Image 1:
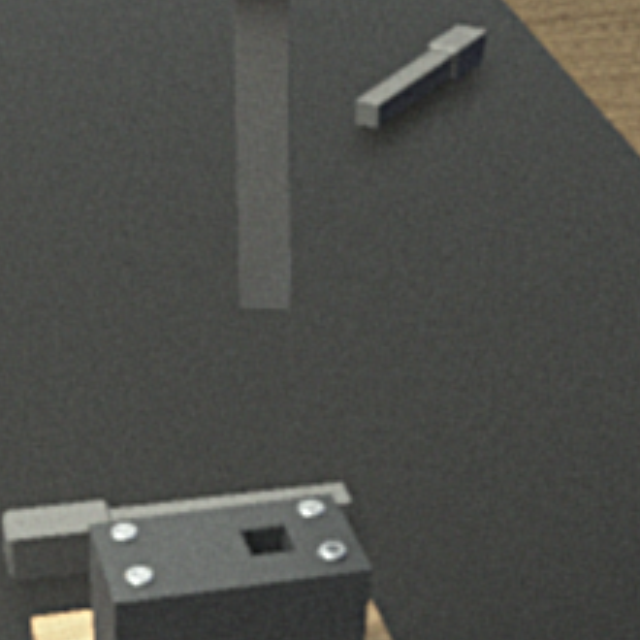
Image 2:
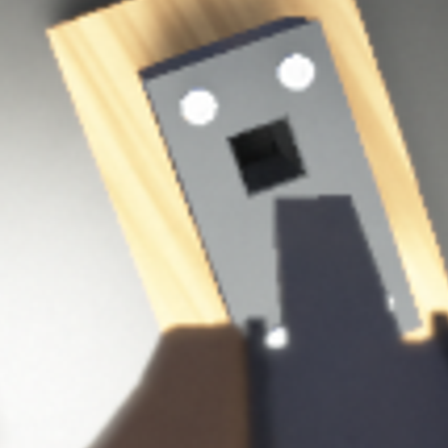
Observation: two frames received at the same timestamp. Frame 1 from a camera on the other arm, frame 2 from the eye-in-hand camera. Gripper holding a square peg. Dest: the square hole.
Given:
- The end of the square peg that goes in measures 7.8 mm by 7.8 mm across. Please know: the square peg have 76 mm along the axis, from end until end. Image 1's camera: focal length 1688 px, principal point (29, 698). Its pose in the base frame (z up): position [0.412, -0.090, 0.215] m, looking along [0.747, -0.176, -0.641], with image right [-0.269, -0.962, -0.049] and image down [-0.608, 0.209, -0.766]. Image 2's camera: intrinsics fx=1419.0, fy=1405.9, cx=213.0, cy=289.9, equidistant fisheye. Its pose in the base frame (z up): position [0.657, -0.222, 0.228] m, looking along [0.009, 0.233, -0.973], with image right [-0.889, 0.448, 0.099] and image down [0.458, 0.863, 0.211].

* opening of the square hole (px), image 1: (268, 539)
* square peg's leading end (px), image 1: (265, 300)
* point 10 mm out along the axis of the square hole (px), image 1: (270, 492)
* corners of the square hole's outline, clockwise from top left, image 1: (240, 529), (285, 523), (297, 549), (251, 555)
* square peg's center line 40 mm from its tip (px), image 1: (262, 43)
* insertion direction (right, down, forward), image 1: [0.05, 0.77, 0.64]
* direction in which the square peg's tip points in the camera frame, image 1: [0.09, 0.84, 0.54]
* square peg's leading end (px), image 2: (312, 232)
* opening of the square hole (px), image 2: (267, 156)
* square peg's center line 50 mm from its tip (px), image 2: (349, 399)
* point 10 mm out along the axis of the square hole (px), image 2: (278, 165)
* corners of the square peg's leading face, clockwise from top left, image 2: (273, 197), (350, 194), (351, 268), (276, 271)
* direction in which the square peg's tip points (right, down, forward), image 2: [0.02, -0.27, 0.96]
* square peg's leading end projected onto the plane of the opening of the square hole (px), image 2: (255, 175)
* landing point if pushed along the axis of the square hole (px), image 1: (254, 533)
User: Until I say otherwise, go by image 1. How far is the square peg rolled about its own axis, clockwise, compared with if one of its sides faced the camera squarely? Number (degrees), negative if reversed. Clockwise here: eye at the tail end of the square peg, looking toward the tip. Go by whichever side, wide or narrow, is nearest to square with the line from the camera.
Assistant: +2
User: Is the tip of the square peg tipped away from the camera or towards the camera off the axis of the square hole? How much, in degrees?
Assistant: towards, 7°
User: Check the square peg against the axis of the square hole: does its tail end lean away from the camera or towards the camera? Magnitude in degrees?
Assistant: away, 7°
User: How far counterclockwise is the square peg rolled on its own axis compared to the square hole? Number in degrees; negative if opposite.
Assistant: -17
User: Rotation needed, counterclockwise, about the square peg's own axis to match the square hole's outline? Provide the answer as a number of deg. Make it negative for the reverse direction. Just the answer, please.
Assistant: +17
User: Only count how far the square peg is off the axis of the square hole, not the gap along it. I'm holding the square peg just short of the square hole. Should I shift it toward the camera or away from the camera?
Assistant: I should shift it toward the camera.
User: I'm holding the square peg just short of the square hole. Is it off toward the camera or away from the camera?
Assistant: It's off away from the camera.
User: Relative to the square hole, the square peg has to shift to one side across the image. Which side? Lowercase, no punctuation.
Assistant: right
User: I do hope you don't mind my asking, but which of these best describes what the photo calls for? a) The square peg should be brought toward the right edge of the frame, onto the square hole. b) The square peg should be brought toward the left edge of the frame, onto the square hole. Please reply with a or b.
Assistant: a
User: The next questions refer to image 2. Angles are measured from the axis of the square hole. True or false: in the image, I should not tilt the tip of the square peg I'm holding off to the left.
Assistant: False
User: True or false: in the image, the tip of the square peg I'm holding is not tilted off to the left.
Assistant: True
